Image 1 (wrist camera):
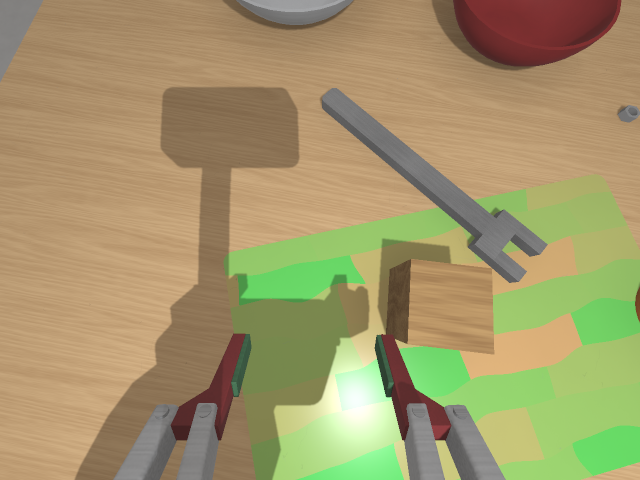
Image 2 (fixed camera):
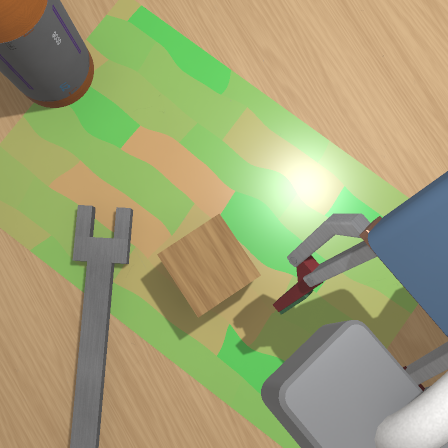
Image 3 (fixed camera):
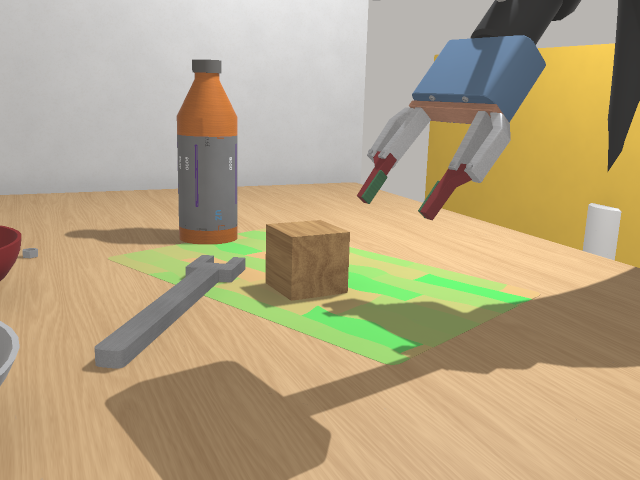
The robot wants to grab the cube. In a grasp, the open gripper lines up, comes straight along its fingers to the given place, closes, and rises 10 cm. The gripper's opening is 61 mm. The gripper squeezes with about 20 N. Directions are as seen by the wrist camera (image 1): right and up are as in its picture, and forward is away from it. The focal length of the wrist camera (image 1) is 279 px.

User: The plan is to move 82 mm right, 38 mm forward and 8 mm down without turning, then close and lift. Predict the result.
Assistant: It's held firmly, and lifts cleanly.

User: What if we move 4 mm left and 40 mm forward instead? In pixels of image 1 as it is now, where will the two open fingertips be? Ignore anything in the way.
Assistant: (260, 317) and (356, 318)

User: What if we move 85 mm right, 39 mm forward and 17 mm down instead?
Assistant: (400, 345) and (496, 346)
